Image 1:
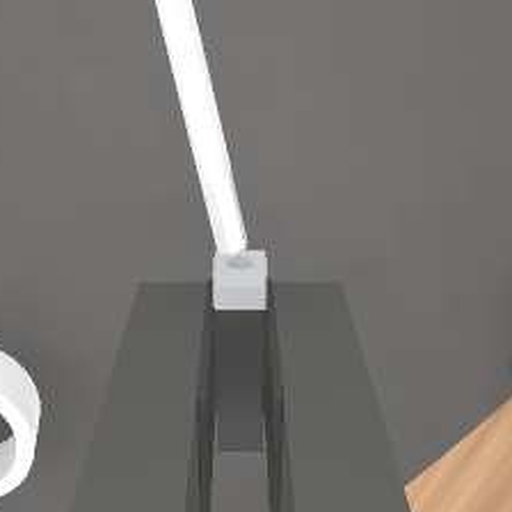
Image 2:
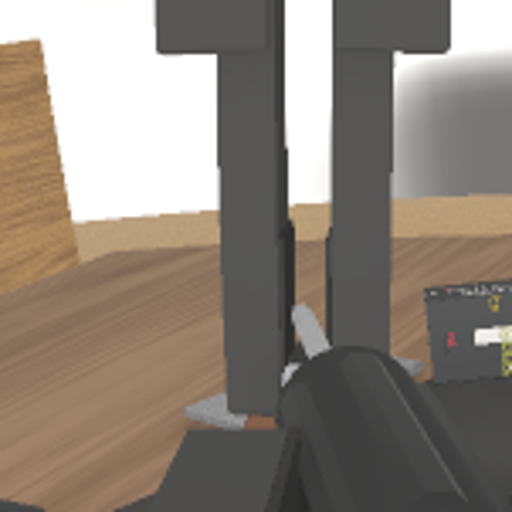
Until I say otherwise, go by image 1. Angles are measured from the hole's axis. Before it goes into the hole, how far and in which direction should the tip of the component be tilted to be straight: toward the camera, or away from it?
5° away from the camera
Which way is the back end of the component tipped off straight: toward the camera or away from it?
The back end is tipped away from the camera.
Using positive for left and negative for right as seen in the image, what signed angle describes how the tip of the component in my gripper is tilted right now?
-12°
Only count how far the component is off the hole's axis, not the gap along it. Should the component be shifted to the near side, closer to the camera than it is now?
No
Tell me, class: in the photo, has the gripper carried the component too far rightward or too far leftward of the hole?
It has carried it too far leftward.
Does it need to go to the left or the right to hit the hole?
right
